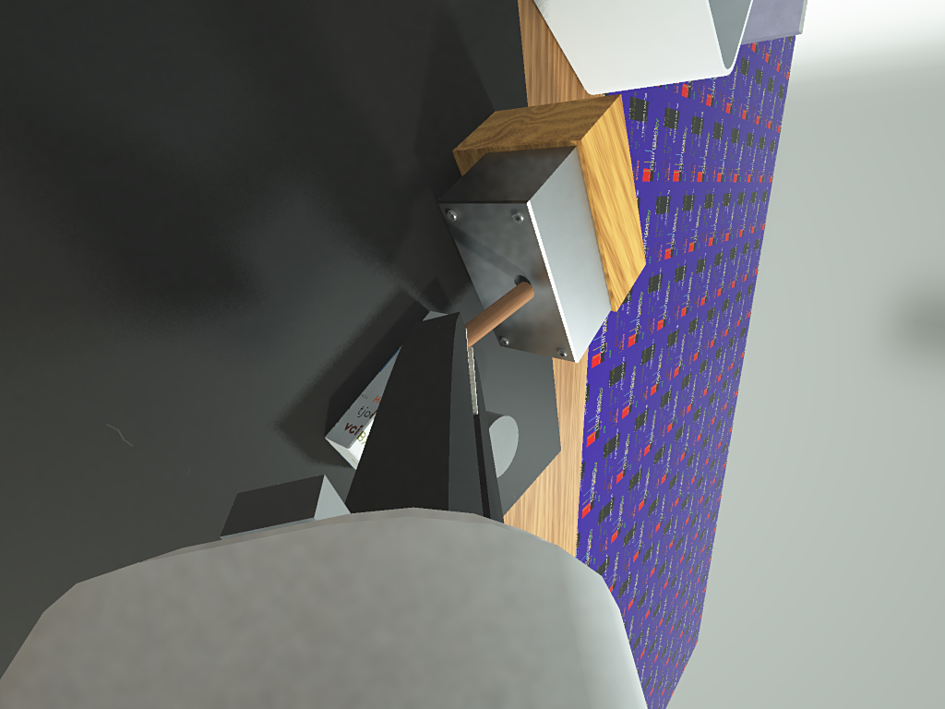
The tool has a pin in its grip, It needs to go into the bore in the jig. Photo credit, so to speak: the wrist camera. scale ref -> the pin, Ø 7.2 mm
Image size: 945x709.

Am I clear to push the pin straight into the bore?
No. Tilt the pin's back end 13° right, pivoting on its leading end. Move the pin 3.3 mm left and 3.3 mm farther from the camera. Then push it straight in.

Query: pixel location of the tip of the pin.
[528, 288]

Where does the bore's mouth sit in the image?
[522, 282]

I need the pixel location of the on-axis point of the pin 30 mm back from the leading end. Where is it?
[472, 331]

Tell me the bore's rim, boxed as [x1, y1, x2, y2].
[513, 275, 531, 290]

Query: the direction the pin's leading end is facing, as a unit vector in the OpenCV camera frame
[0.71, -0.56, 0.43]

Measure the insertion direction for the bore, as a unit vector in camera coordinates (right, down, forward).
[0.54, -0.70, 0.46]

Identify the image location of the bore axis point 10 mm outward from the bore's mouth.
[509, 299]

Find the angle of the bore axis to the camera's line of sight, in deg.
52°

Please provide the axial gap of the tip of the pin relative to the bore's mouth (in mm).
3.0 mm

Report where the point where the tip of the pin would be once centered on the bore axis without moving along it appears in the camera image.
[518, 287]

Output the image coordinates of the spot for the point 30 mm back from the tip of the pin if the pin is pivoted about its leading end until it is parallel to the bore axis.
[487, 343]
